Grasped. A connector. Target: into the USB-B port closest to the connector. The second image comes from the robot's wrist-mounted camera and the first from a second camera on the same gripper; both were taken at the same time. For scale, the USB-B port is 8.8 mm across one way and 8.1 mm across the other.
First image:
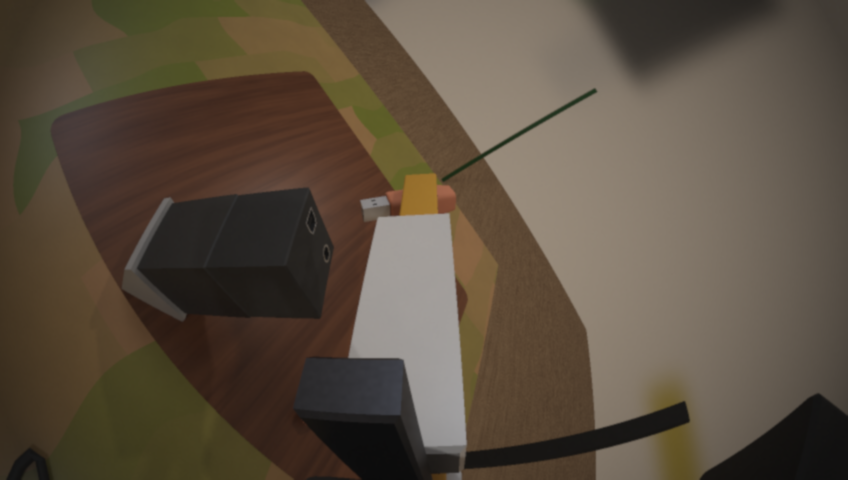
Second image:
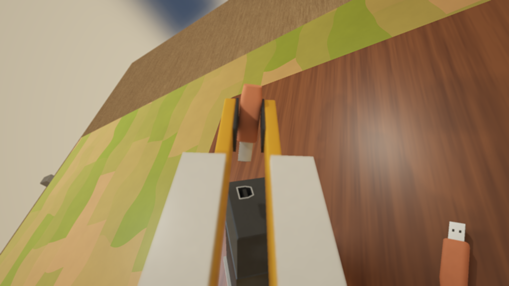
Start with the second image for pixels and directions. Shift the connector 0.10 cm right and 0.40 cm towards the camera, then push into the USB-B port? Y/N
No. Swing the connector's tail end 5 degrees left and 19 degrees towards the camera, pivoting on its tip. Twist it 14 degrees counterclockwise, as seen from its tail end. Then make that move, and guide it straight in.

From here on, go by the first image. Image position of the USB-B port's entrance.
(311, 221)

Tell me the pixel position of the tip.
(361, 211)

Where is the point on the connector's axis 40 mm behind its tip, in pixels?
(447, 198)

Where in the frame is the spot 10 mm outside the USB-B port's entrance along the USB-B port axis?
(332, 220)

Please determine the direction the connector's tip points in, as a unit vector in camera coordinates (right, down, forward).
[-0.95, 0.18, -0.27]

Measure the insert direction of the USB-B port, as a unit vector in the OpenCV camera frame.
[-1.00, 0.05, 0.04]

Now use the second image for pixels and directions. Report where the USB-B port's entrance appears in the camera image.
(245, 192)

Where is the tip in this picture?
(244, 159)

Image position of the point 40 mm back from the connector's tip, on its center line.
(252, 88)

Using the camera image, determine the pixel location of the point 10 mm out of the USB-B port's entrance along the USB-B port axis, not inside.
(245, 180)

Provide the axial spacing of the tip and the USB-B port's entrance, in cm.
2.27 cm

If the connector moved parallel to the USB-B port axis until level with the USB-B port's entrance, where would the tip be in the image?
(243, 187)

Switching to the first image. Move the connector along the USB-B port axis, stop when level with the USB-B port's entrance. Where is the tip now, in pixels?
(313, 215)

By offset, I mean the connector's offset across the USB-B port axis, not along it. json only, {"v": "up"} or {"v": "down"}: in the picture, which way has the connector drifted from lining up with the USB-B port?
{"v": "up"}

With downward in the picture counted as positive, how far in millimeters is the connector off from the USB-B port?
-3.0 mm

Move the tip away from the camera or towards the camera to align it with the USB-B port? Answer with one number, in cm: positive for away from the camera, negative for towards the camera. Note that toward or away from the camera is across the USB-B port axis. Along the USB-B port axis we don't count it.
-0.28

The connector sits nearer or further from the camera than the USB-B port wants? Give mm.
Further, 2.8 mm.
